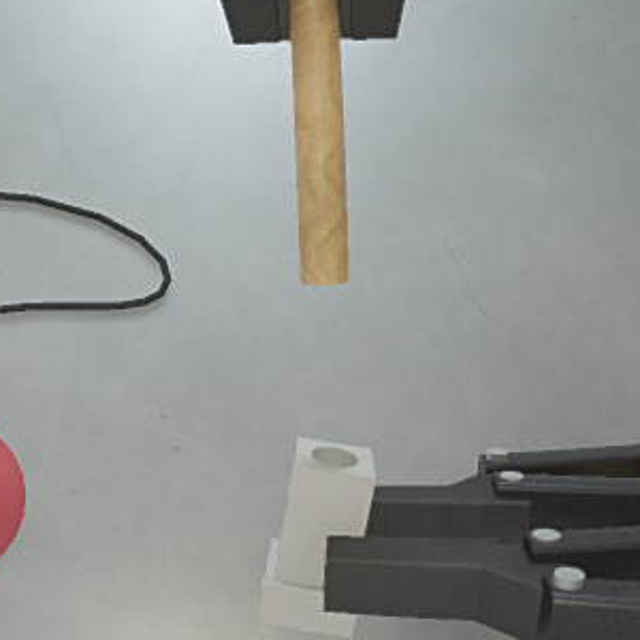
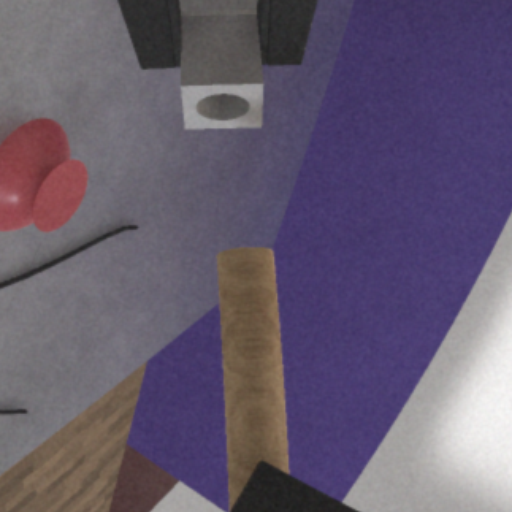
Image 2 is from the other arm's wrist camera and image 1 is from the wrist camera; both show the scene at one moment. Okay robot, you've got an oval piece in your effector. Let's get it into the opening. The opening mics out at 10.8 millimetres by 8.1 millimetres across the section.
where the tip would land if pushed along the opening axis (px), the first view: [294, 456]
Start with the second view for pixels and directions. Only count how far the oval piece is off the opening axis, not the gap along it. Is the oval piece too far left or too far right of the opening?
right
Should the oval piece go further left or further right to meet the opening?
left
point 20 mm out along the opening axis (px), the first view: [355, 342]
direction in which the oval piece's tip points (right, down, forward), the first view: [0.05, 0.98, 0.17]
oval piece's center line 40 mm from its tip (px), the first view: [314, 26]
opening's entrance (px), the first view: [335, 456]
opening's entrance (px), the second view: [222, 107]
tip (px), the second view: [245, 254]
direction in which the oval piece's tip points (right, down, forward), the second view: [-0.03, -0.95, 0.32]
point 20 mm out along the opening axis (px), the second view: [225, 189]
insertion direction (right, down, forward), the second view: [0.04, -0.87, 0.48]
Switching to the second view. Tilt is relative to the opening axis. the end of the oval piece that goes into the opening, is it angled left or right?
left
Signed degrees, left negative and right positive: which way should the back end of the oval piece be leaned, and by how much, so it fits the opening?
-3°
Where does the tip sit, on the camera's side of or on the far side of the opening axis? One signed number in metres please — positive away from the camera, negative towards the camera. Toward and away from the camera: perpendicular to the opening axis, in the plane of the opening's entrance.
0.0068
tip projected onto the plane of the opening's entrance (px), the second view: [239, 128]
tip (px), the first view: [324, 279]
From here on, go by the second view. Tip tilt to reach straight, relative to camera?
11° away from the camera.
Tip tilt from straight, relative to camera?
11° toward the camera.
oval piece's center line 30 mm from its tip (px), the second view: [255, 418]
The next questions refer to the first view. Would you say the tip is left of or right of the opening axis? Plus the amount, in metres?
left, 0.0066 m
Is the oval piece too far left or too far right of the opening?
left
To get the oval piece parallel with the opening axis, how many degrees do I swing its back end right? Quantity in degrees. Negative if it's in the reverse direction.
10
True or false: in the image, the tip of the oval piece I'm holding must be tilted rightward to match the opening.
False
